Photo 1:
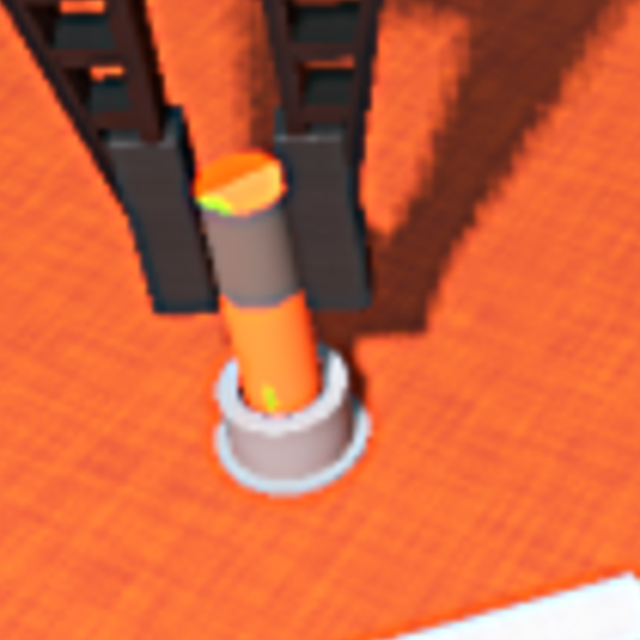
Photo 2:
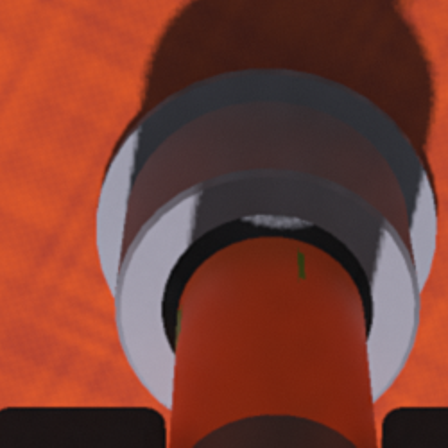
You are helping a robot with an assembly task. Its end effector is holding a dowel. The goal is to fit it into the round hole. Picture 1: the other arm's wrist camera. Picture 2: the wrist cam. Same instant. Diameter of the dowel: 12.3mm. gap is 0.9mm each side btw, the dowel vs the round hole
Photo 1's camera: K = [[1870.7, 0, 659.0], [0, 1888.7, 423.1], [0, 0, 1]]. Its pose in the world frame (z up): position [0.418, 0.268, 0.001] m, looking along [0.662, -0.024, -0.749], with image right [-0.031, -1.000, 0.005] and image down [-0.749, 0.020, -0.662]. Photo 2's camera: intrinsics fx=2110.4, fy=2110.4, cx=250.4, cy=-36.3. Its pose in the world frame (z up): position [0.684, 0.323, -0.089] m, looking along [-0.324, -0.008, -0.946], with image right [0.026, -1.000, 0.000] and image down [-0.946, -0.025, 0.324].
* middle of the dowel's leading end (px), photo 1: [282, 384]
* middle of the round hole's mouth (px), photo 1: [282, 382]
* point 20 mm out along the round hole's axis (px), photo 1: [262, 289]
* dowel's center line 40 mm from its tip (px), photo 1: [241, 187]
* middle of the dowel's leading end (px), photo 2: [270, 321]
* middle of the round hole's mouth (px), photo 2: [267, 311]
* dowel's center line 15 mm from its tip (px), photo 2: [272, 443]
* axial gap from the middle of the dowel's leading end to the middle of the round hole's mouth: 0.2 mm
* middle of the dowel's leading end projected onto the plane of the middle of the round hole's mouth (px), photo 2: [270, 320]
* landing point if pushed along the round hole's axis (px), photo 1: [283, 385]
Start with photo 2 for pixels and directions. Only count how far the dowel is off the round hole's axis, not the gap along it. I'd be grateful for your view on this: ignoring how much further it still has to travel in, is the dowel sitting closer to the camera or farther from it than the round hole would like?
farther
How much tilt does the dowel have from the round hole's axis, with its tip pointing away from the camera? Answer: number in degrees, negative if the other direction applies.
0.1
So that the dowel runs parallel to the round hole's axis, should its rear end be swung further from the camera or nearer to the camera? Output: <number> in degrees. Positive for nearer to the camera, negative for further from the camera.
-0.1
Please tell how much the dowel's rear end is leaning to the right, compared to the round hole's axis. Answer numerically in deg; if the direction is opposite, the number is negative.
0.0
